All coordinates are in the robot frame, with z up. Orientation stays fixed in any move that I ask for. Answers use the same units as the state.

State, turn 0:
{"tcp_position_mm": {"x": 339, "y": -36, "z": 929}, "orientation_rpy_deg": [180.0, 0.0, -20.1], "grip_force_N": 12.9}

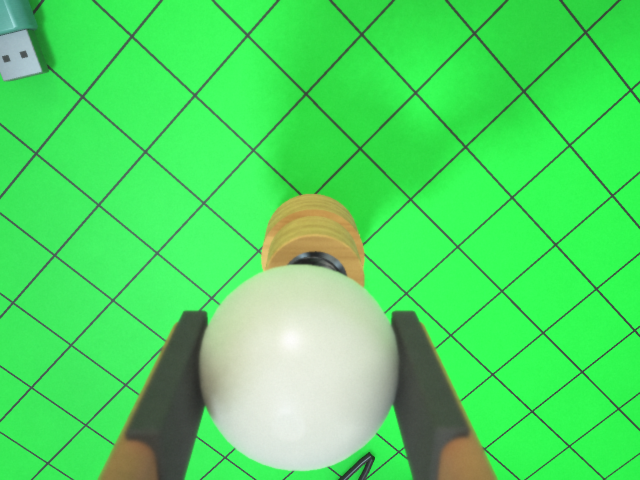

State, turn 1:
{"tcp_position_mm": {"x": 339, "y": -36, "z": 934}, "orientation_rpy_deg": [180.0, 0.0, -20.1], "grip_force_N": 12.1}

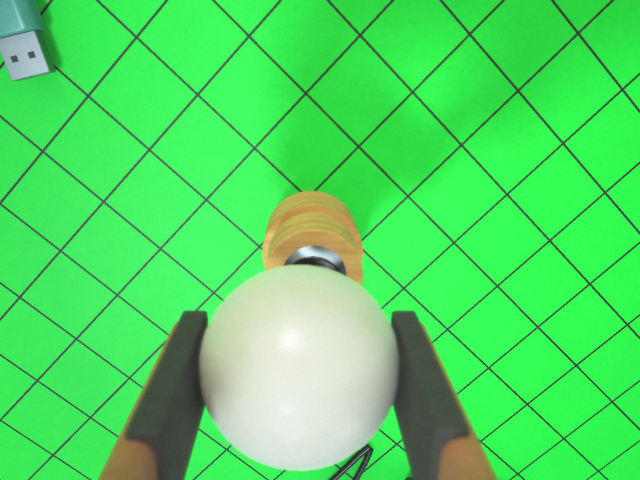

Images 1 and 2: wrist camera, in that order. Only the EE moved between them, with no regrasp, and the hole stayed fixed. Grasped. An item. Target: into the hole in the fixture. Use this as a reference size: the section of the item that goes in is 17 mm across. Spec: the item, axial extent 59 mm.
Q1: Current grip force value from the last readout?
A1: 12.1 N
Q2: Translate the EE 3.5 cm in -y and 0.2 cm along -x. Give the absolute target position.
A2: {"x": 337, "y": -71, "z": 934}
